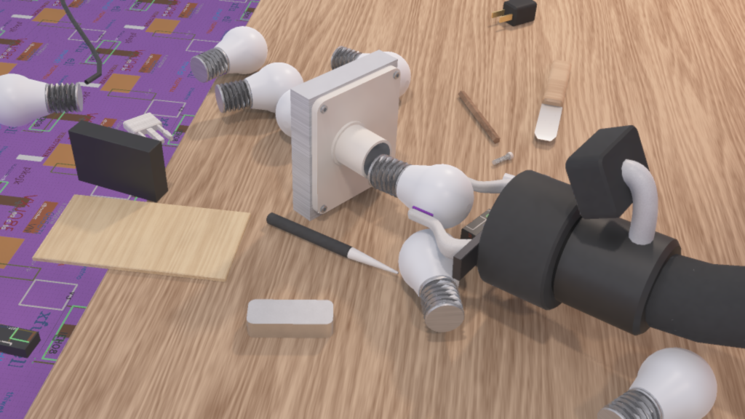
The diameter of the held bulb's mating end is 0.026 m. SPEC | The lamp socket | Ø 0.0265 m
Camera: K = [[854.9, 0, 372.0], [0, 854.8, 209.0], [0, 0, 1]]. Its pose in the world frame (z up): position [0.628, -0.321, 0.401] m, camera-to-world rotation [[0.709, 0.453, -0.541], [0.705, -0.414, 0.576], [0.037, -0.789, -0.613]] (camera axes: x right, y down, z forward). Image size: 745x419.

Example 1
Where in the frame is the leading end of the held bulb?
(377, 170)

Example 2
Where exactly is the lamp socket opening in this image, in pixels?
(377, 159)

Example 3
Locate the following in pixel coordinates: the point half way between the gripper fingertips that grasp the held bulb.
(431, 194)

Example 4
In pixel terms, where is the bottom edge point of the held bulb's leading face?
(370, 185)

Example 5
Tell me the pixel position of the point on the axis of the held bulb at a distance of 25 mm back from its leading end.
(406, 182)

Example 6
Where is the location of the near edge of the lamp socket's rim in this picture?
(367, 154)

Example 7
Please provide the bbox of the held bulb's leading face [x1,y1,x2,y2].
[367, 154, 387, 185]

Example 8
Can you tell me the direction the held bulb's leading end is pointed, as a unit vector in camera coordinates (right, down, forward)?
[-0.79, -0.35, 0.50]

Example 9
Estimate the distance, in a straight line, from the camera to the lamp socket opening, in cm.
60.4 cm

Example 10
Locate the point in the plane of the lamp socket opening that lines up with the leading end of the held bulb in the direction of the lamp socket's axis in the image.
(376, 169)

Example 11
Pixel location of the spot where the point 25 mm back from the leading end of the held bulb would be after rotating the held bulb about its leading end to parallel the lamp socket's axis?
(403, 185)

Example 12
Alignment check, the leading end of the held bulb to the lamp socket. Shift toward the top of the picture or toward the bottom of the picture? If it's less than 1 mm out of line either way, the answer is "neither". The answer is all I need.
Up

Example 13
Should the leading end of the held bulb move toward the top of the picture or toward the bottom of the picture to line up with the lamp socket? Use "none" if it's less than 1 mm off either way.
Up

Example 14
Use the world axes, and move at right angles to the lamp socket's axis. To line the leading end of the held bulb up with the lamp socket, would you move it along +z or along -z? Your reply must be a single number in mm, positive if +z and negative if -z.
8

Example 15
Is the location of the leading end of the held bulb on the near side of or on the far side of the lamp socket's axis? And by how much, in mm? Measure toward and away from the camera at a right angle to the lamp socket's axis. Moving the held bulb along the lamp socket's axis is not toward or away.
Far side, 5 mm

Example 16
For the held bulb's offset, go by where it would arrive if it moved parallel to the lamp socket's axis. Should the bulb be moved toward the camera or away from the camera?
toward the camera

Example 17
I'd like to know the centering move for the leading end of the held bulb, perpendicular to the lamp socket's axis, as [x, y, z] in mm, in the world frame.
[0.0, 0.6, 8.0]

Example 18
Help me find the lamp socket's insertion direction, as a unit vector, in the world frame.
[-1.00, 0.00, 0.00]

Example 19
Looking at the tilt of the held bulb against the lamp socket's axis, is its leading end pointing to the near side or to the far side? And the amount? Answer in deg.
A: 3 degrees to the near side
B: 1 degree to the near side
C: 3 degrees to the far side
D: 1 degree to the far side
A

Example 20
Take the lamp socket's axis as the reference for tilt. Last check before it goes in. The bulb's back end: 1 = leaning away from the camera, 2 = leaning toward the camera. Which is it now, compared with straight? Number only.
1
